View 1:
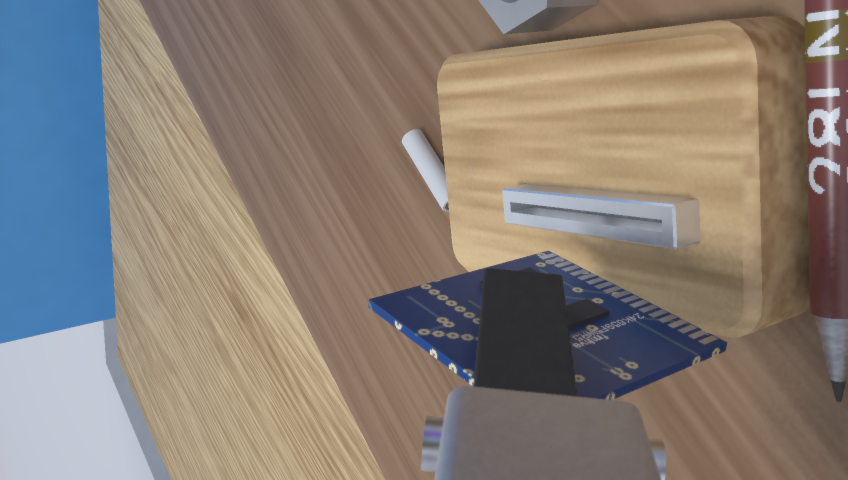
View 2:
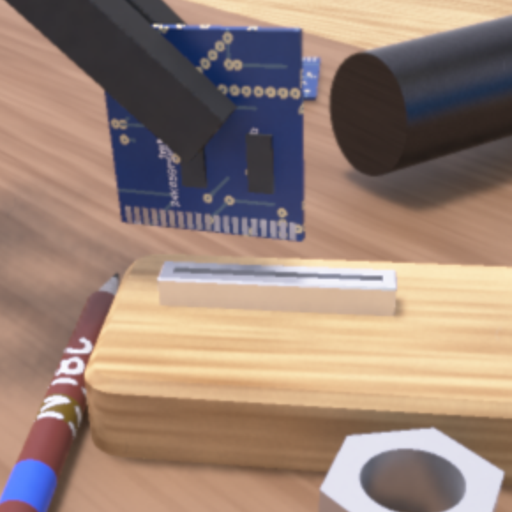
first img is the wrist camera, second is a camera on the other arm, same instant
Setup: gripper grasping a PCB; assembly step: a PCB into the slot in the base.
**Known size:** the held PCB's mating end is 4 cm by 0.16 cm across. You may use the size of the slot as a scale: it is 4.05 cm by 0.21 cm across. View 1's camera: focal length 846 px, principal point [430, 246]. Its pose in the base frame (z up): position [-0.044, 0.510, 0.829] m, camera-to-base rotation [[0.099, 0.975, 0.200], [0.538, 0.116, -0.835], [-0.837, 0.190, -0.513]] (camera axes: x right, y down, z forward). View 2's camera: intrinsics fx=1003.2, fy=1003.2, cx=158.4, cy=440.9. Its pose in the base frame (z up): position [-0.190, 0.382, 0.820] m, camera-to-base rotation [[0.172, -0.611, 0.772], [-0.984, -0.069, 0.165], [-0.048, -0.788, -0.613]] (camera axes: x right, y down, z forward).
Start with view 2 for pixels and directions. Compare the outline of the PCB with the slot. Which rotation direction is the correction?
Counterclockwise
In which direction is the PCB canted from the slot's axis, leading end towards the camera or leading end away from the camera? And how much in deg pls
0.3° towards
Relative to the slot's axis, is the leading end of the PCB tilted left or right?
right
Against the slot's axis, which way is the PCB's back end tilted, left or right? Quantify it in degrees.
3.0° left
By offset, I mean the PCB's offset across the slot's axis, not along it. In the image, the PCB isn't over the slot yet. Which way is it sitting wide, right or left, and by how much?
Left, 13.2 mm
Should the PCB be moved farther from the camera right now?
No
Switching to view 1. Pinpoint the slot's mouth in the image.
[578, 215]
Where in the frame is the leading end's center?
[629, 295]
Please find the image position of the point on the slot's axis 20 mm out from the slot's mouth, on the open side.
[491, 235]
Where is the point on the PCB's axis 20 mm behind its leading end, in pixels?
[543, 324]
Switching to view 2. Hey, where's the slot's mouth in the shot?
[276, 274]
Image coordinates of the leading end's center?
[210, 230]
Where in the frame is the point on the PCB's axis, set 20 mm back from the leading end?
[202, 135]
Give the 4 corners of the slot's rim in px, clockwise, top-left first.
[174, 267], [382, 275], [382, 281], [173, 272]
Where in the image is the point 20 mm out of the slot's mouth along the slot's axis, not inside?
[279, 176]
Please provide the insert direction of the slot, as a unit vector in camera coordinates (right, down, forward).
[0.05, 0.79, 0.61]
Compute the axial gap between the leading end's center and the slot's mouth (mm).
2.7
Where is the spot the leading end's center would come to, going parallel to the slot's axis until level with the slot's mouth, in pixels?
[210, 242]
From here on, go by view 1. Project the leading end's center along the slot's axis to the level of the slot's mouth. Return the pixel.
[640, 292]
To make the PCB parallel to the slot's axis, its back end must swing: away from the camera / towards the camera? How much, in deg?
2.9° away
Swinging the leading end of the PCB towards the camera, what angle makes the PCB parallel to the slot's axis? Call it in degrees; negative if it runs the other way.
2.9
